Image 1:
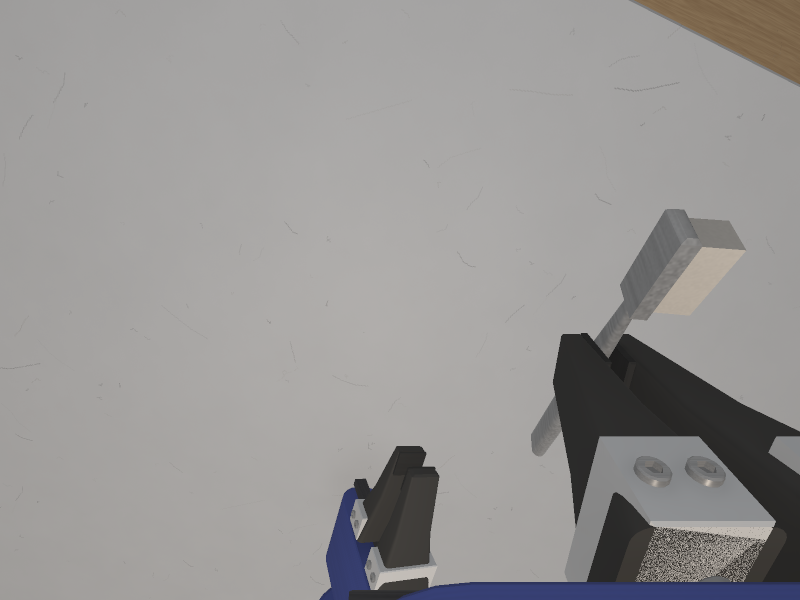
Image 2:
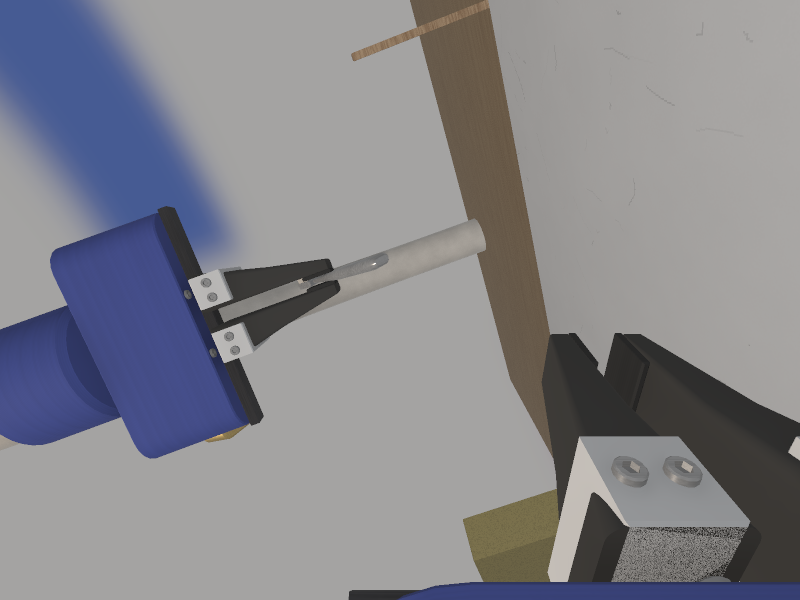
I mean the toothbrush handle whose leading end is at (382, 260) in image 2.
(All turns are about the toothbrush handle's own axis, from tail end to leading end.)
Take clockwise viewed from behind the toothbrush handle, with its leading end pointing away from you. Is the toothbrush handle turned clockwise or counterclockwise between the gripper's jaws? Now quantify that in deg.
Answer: 7 degrees clockwise

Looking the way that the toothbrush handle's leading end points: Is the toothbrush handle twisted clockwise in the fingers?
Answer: Yes

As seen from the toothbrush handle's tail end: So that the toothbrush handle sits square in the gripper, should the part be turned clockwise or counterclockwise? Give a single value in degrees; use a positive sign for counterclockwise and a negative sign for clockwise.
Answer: 7

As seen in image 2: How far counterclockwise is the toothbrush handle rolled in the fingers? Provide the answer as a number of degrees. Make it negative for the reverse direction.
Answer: 7
